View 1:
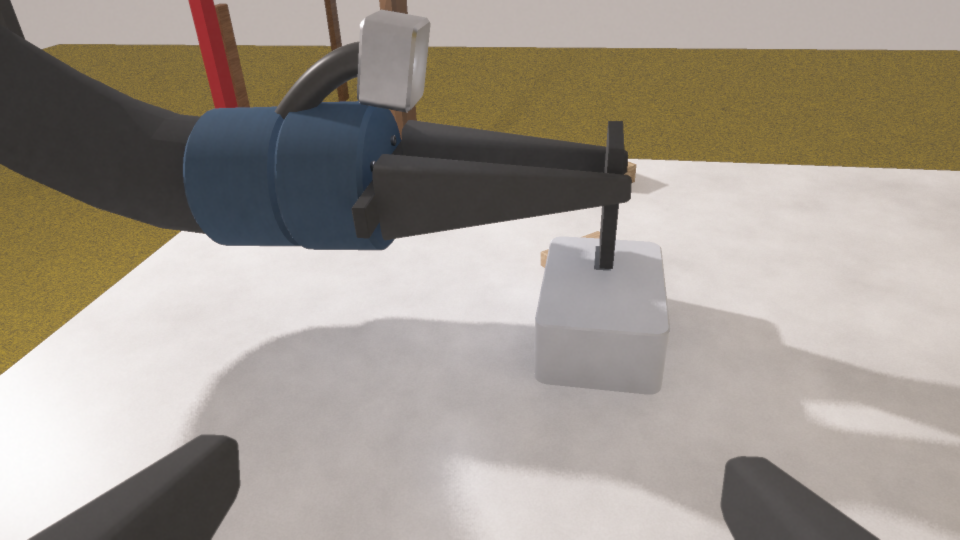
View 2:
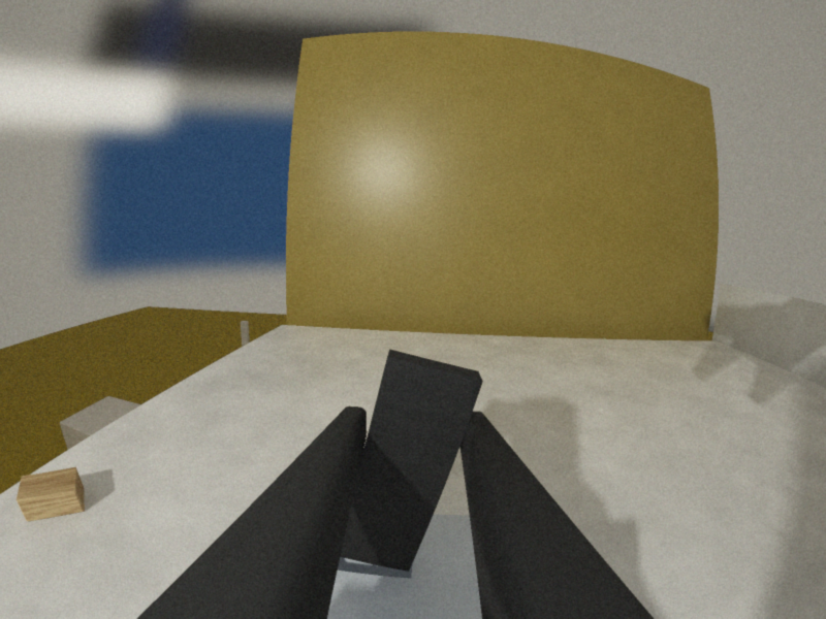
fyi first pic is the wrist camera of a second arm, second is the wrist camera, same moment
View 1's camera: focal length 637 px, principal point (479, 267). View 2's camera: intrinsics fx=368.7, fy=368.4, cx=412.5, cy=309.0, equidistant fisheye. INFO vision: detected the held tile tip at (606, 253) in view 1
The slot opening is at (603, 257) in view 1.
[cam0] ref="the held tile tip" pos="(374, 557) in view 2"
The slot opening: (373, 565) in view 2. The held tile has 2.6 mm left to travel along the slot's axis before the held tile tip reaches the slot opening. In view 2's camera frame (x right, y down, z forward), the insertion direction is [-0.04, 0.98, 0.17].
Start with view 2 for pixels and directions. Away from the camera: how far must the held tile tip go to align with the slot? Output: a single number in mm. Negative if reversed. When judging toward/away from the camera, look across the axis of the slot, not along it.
-1
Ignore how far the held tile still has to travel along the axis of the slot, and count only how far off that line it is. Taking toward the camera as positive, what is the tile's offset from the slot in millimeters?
-1 mm
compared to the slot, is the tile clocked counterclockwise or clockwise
counterclockwise
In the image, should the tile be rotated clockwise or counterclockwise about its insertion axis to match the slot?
clockwise
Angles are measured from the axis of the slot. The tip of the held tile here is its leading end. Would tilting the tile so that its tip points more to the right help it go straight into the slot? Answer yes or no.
yes
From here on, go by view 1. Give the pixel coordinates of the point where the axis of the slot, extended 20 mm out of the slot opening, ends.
(605, 222)
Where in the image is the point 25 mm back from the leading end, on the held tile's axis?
(609, 214)
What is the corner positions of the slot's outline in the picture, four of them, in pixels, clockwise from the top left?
(595, 245), (611, 246), (610, 270), (593, 269)
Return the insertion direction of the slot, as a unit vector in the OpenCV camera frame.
[0.03, 0.86, 0.51]
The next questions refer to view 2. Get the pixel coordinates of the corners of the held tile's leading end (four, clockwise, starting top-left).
(341, 542), (409, 557), (408, 571), (337, 556)
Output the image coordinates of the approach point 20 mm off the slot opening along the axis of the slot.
(372, 522)
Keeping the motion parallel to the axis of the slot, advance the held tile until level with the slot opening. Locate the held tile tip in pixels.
(374, 562)
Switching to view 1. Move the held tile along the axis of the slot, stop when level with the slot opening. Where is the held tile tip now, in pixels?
(605, 258)
